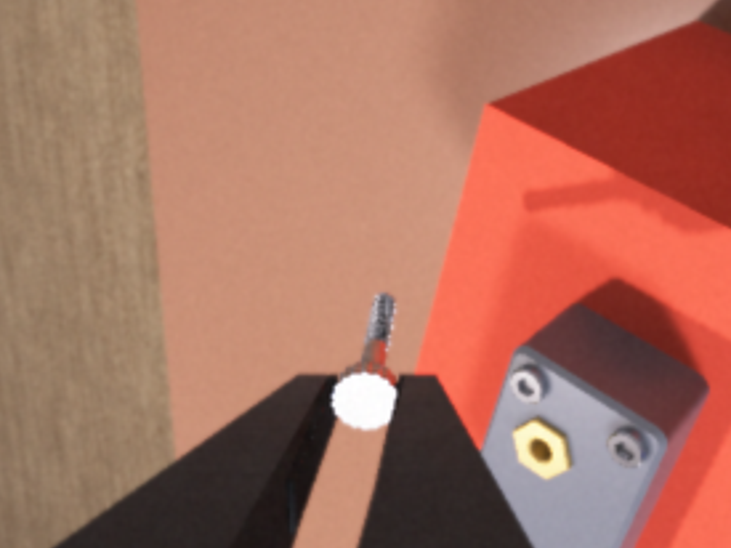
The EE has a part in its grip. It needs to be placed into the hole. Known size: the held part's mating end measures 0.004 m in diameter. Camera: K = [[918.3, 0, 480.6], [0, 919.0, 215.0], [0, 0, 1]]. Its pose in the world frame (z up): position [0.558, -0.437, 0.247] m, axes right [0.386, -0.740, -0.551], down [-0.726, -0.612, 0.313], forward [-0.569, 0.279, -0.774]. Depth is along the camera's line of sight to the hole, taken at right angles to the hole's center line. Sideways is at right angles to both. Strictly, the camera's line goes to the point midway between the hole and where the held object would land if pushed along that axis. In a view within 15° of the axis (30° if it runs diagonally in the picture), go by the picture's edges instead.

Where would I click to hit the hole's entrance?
(539, 450)

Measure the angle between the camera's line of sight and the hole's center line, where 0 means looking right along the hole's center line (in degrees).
45 deg

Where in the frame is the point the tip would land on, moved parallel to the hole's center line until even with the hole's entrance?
(410, 286)

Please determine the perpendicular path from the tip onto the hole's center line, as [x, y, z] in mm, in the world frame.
[-9.1, -36.0, 0.0]

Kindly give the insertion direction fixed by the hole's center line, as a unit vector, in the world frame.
[0.00, 0.00, -1.00]

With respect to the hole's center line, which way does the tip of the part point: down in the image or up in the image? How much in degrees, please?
Up, 26 deg

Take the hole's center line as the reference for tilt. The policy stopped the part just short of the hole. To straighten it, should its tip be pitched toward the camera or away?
Its tip should be pitched toward the camera.

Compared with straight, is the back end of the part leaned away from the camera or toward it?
Toward the camera

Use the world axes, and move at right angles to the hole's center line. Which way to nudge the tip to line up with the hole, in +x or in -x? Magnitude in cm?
-x, 0.91 cm
